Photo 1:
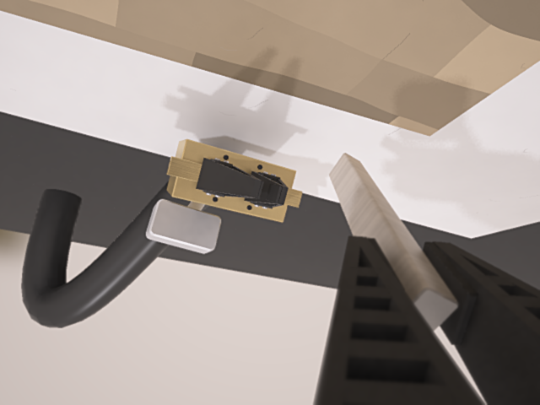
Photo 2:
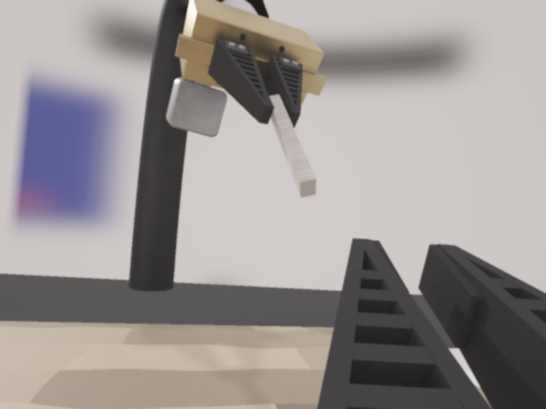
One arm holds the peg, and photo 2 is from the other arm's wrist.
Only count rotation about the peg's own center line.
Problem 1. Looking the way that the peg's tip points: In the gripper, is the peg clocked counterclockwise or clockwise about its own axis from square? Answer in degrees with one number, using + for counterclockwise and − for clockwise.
-26

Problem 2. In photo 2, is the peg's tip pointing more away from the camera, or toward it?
Toward
